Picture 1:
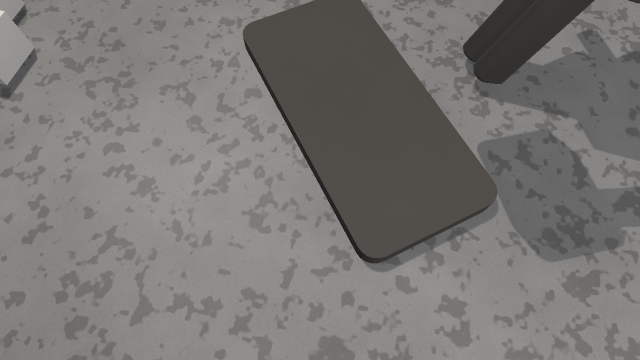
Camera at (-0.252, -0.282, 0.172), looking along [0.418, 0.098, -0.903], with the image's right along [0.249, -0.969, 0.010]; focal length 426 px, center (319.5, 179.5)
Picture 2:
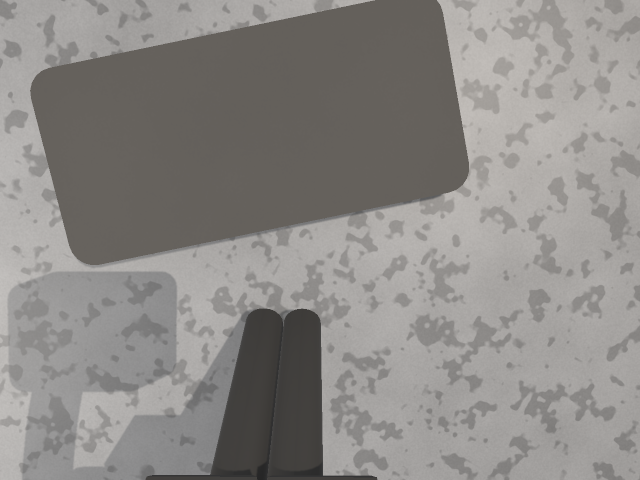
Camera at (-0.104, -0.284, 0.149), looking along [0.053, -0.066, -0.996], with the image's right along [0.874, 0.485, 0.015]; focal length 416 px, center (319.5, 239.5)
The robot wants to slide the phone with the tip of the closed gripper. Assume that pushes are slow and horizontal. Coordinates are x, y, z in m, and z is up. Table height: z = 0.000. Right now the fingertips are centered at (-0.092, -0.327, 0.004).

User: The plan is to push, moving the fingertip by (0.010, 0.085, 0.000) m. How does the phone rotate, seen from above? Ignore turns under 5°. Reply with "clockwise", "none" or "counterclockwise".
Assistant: counterclockwise

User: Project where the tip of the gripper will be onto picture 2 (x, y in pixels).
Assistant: (428, 129)

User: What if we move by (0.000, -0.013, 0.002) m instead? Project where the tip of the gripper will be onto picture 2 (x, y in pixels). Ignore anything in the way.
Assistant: (265, 361)

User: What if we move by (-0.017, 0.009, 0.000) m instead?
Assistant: (254, 282)
